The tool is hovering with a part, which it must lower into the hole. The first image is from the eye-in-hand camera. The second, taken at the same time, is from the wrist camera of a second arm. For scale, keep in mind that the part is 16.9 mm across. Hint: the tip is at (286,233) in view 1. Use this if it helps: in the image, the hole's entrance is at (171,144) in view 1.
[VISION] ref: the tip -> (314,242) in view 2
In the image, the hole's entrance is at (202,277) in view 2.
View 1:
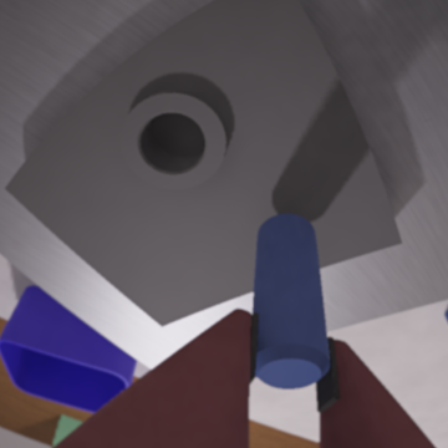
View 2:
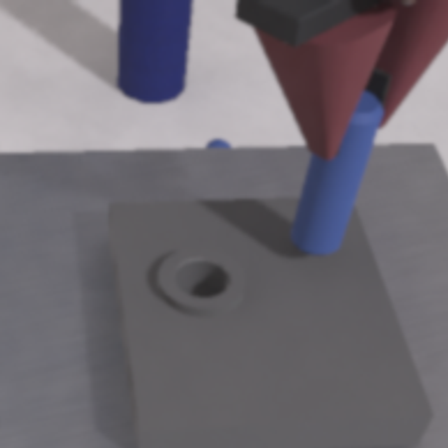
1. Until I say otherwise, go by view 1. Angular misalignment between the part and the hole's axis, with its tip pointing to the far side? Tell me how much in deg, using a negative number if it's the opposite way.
-0.2

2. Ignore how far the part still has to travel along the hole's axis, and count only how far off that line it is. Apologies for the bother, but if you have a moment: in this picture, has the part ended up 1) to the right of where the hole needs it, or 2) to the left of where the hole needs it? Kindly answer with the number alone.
1
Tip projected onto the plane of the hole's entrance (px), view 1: (286,230)
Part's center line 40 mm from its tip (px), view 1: (289,346)
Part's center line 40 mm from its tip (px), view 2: (348,125)
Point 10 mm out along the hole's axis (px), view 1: (159,159)

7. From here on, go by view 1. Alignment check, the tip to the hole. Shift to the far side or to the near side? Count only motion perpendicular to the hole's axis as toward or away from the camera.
Near side
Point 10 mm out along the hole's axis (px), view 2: (205,251)
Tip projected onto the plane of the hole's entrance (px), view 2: (313,247)

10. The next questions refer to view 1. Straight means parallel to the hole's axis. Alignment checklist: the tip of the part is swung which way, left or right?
left

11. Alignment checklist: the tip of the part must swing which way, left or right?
right

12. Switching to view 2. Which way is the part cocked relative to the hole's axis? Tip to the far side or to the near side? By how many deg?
Near side, 1.5°
